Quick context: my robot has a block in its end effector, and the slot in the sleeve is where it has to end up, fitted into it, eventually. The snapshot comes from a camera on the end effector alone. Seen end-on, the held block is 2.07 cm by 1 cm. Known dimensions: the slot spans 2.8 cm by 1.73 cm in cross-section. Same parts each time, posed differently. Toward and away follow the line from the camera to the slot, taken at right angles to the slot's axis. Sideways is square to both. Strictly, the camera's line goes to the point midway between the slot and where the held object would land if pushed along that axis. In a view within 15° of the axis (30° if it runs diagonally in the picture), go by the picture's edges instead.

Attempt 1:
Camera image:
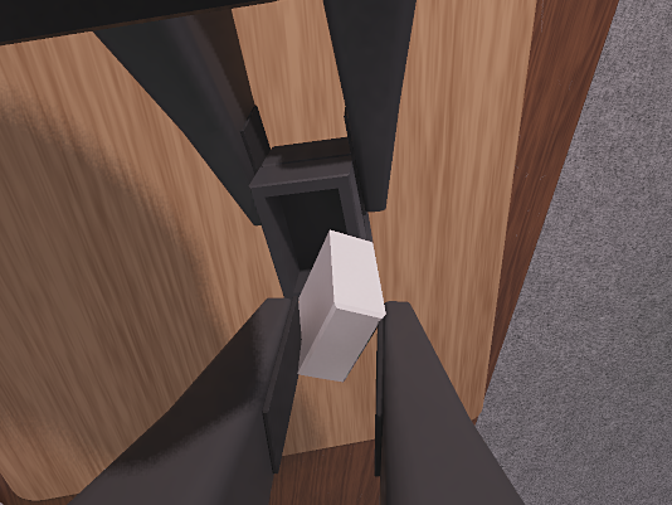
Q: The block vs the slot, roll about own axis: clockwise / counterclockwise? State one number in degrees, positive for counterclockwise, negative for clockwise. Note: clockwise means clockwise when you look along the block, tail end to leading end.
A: -32
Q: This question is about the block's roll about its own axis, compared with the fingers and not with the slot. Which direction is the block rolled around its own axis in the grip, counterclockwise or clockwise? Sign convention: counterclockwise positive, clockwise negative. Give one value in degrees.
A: -23
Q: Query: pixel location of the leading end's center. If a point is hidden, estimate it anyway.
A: (334, 269)
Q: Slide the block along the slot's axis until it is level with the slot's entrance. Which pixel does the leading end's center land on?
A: (337, 246)
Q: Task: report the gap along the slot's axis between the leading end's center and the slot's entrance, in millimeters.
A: 10.1

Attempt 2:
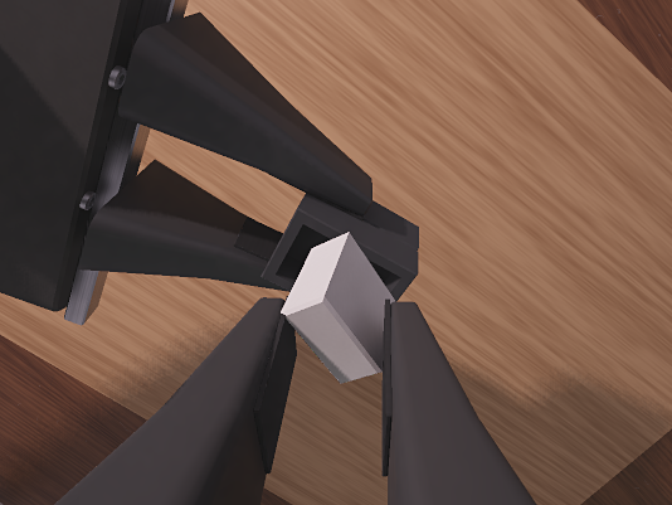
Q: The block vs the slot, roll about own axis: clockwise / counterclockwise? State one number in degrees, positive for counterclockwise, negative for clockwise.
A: -30
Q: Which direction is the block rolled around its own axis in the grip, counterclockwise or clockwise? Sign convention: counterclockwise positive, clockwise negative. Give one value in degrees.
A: +32
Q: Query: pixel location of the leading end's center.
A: (355, 273)
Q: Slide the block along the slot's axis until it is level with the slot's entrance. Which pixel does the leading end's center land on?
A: (360, 253)
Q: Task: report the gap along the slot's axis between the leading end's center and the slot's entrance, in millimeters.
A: 9.5

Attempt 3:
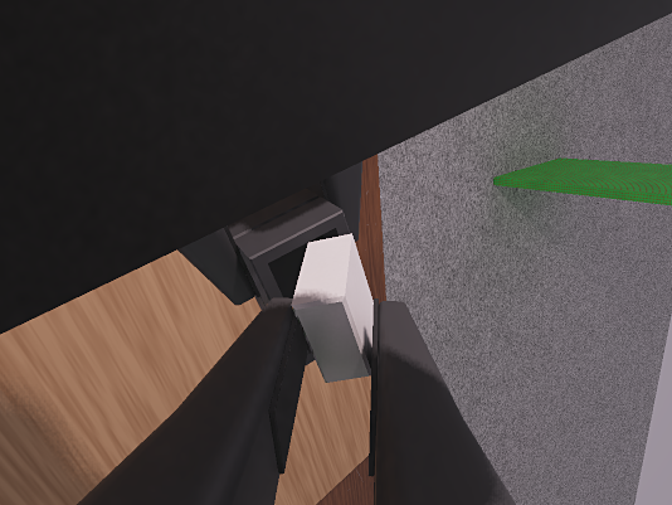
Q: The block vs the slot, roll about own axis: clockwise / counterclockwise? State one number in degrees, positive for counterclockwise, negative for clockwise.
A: 0
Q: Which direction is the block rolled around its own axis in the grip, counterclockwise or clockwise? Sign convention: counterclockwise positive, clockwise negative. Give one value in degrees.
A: +15
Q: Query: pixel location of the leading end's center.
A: (343, 274)
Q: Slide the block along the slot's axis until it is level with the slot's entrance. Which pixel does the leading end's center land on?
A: (336, 268)
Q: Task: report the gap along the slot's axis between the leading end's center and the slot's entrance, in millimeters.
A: 3.3
